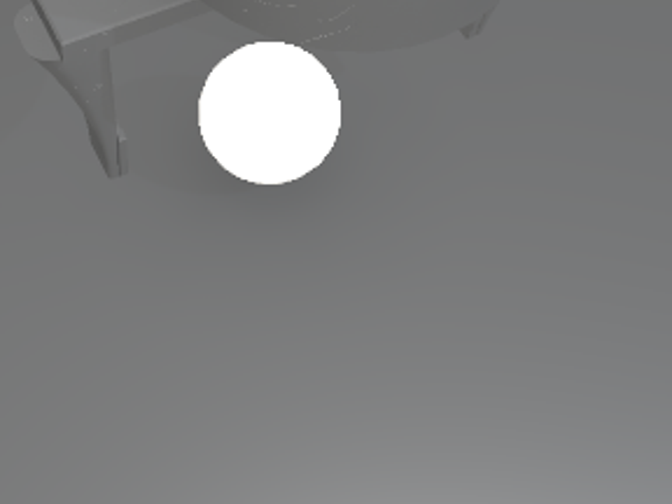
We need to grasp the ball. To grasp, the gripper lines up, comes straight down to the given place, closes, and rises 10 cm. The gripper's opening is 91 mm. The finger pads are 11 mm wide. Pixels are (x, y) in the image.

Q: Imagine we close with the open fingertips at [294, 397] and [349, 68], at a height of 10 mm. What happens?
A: A finger catches its edge, and pushes it aside.
